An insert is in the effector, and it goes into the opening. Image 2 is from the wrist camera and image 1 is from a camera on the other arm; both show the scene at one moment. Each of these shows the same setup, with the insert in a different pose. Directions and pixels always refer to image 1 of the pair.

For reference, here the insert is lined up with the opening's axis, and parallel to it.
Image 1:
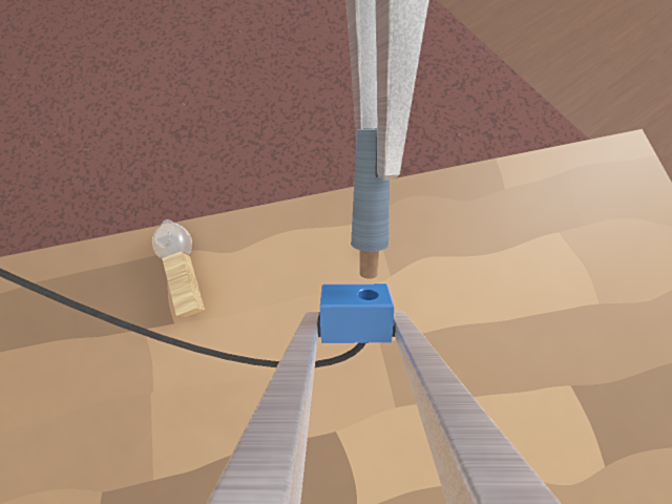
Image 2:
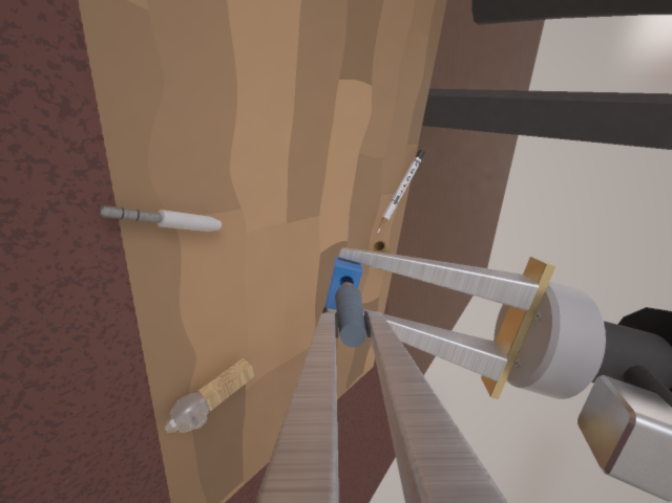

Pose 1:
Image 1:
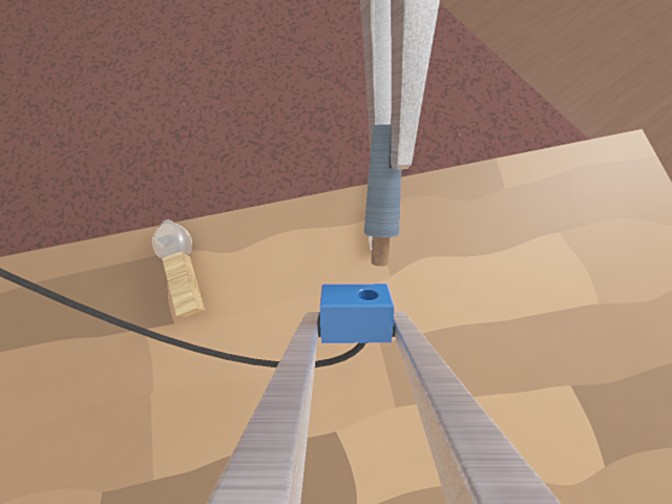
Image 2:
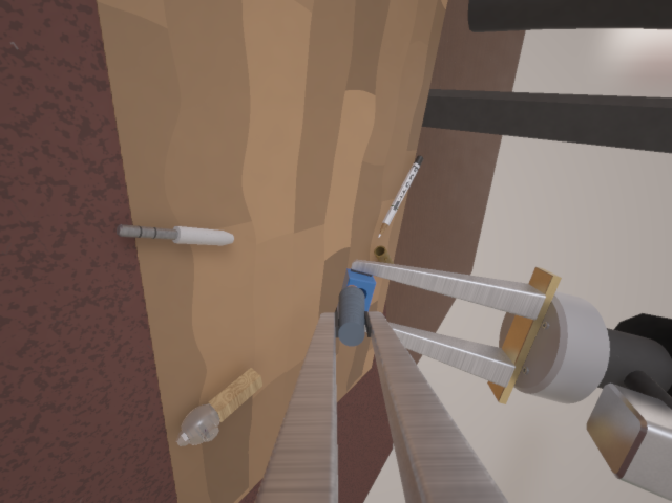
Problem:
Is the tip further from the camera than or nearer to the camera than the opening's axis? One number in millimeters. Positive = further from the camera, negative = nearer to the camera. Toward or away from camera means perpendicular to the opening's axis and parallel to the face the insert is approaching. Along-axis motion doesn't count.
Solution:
9
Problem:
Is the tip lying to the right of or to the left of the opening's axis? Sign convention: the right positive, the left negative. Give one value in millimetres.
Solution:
5
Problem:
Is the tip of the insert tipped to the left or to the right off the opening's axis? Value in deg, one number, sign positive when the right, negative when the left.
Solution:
-1
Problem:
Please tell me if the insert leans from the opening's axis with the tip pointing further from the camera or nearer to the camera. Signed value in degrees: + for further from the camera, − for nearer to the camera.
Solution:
-7
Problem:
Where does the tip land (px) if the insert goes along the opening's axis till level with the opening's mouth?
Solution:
(378, 284)

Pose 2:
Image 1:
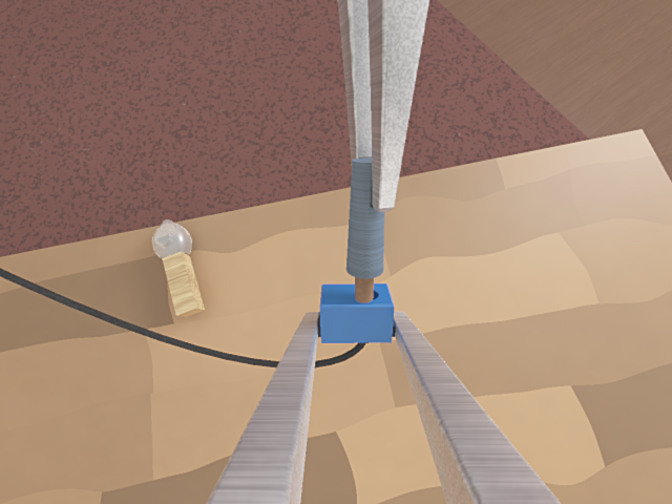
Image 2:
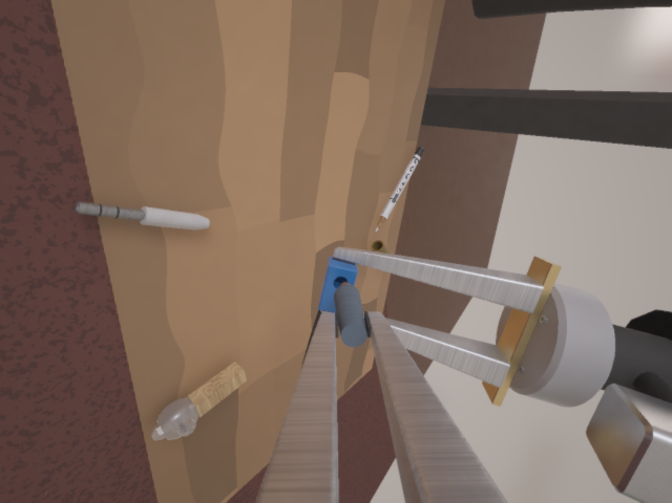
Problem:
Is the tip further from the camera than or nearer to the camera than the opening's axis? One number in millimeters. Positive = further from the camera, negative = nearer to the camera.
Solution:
-4
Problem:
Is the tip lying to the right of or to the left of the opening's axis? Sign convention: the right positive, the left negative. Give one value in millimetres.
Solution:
-2
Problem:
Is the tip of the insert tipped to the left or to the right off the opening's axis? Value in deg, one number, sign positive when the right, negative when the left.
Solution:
0
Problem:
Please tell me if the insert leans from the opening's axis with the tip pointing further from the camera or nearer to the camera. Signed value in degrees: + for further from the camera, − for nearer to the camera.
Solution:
1
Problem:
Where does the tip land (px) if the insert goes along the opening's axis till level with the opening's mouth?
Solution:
(363, 298)
